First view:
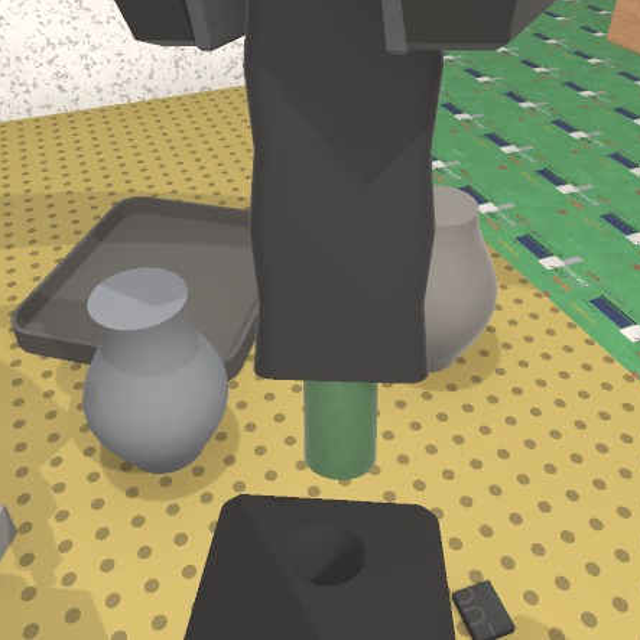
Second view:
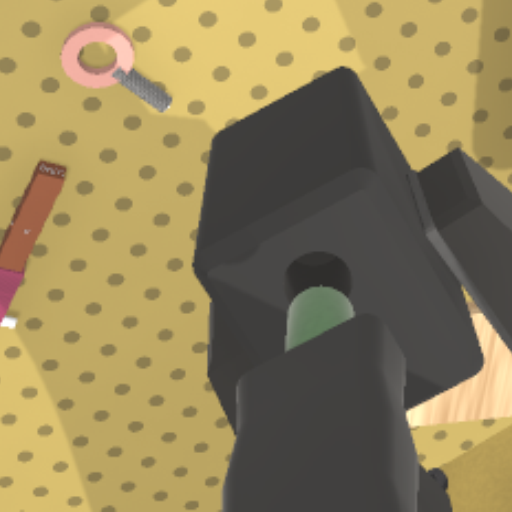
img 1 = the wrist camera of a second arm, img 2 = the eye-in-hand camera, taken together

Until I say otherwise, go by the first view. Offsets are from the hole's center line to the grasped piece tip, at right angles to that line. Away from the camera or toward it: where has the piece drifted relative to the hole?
Away from it
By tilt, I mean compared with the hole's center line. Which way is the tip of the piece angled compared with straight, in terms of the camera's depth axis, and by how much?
Toward the camera, 3°
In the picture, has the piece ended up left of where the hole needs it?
No
